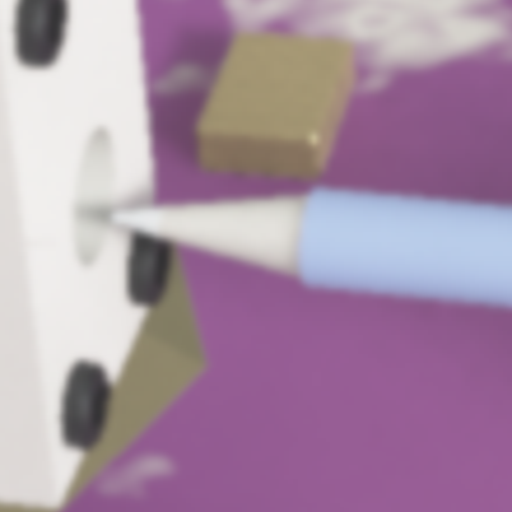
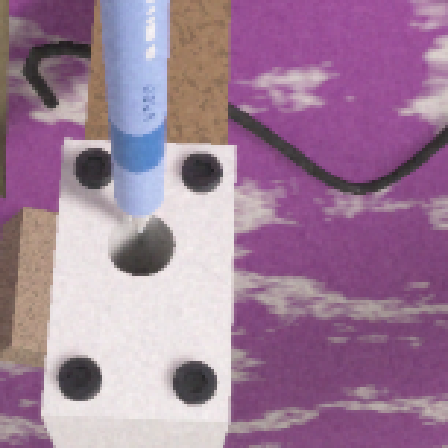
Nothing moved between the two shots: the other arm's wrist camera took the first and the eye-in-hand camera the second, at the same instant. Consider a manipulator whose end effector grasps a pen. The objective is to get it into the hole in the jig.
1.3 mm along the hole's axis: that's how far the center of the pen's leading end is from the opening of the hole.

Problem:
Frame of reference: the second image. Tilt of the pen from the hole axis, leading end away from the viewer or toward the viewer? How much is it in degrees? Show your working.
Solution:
Leading end at (140, 230)
50 mm back along its center line: (136, 88)
If it were straight, that would be at (136, 88)
The difference has a component of 0.1 px toward the viewer
At about 7.31 px/mm, that's 0.1 / 7.31 = 0.0 mm
Its back end leans asin(0.0 / 50) = 0° that way
Answer: 0 deg
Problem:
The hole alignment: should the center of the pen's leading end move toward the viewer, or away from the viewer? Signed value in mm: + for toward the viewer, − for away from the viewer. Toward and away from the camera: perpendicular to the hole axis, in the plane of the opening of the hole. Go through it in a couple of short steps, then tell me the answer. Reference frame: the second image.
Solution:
The second image: leading end at (140, 230), hole at (141, 244)
The first image: leading end at (113, 217), hole at (94, 196)
Let g be the gap along the axis, d the offset away from the second image's camera, and s the offset to the right in the second image
s ≈ -0.1 mm
In the second image it looks 2.3 mm out along the axis: 0.34 g + 0.94 d = 2.3
In the first image it looks 1.7 mm out along the axis: 0.96 g + 0.19 d - 0.21 s = 1.7
Solving: g = 1.4 mm, d = 2.0 mm
Answer: +2.0
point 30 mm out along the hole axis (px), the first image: (481, 234)
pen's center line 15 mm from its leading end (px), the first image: (305, 236)
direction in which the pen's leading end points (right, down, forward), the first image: [-0.98, -0.08, 0.17]
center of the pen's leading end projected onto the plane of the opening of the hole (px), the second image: (140, 233)
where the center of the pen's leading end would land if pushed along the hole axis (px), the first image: (97, 215)
